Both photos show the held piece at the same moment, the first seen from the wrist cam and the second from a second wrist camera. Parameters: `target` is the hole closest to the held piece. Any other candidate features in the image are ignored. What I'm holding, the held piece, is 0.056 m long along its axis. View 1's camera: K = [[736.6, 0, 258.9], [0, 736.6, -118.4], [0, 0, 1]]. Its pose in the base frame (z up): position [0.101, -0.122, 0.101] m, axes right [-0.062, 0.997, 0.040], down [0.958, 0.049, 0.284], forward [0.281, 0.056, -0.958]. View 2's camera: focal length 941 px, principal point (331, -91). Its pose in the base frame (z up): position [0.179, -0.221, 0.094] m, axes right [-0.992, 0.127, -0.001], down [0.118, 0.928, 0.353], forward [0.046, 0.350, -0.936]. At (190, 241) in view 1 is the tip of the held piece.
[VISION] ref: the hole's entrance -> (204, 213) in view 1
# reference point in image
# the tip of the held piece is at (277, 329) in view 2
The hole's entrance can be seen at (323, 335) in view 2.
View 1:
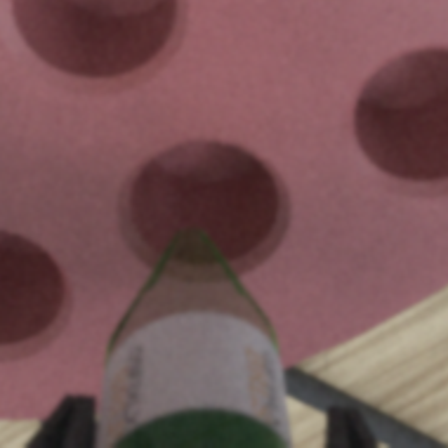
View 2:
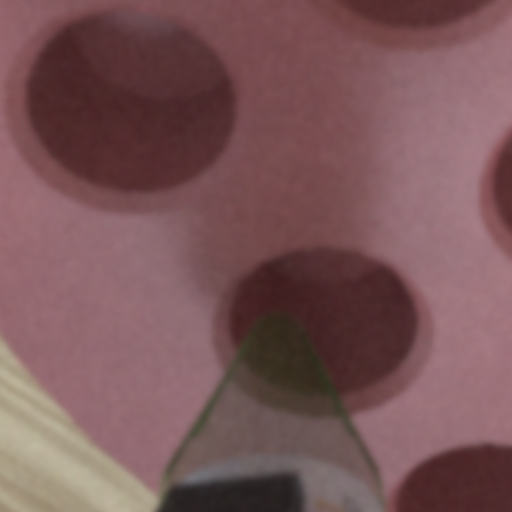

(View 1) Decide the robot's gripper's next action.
Tilt the held piece's back end 4° left, pivoting on its leading end. Shift the held piece 0.0022 m right and 0.0059 m to the near side. Then push it straight in.
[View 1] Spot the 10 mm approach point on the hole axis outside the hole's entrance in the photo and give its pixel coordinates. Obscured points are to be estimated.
(202, 256)
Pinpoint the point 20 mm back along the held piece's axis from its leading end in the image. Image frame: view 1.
(192, 339)
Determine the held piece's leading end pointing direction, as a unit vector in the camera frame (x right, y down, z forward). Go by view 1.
[-0.11, -0.27, 0.96]
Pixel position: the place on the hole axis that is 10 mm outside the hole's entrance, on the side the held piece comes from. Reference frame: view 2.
(322, 396)
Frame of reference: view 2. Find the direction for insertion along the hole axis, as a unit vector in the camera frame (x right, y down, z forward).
[0.00, -0.35, 0.94]
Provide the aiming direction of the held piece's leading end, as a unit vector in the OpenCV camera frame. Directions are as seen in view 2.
[-0.02, -0.41, 0.91]
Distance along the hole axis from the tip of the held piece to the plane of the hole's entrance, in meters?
0.0004 m
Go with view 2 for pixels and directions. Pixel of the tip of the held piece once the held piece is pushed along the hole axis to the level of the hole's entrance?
(278, 327)
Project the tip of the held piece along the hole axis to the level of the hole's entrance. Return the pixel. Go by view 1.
(190, 240)
